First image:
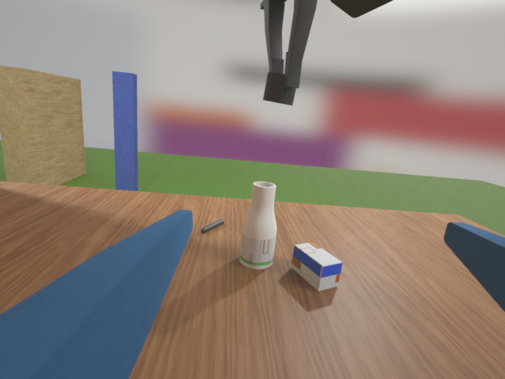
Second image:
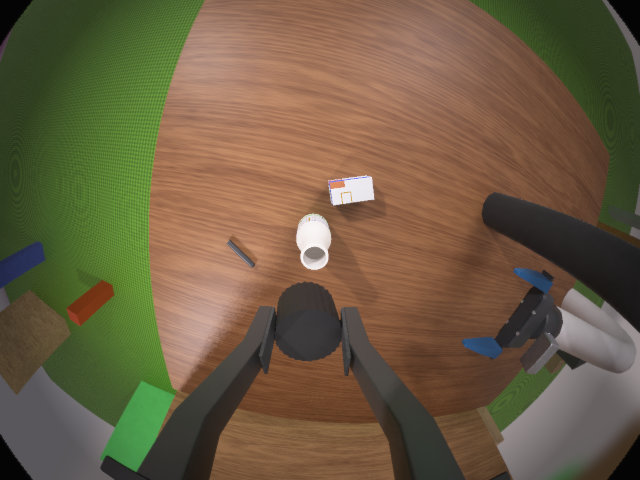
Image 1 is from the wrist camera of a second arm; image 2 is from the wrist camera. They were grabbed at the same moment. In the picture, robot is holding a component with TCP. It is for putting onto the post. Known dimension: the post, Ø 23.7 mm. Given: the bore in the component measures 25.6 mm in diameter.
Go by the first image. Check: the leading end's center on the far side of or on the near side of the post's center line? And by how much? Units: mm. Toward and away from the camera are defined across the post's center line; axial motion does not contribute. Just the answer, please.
8 mm to the far side
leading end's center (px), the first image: (277, 102)
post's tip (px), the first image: (264, 184)
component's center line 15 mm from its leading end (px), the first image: (280, 86)
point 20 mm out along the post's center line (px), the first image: (266, 164)
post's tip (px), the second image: (314, 257)
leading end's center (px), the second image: (305, 307)
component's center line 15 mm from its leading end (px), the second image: (307, 323)
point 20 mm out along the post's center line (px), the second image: (315, 267)
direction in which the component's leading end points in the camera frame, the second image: [-0.10, -0.26, 0.96]
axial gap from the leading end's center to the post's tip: 80 mm
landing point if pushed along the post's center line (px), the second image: (307, 250)
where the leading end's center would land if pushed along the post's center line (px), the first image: (268, 183)

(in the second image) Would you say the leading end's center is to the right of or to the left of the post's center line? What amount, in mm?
6 mm left

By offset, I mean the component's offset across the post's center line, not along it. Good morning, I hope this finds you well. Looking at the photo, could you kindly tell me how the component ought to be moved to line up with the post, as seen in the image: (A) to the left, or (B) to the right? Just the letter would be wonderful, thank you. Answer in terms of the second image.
B

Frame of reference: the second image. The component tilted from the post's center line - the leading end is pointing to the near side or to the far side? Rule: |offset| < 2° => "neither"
far side

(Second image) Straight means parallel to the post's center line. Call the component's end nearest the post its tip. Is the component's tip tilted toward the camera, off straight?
No.
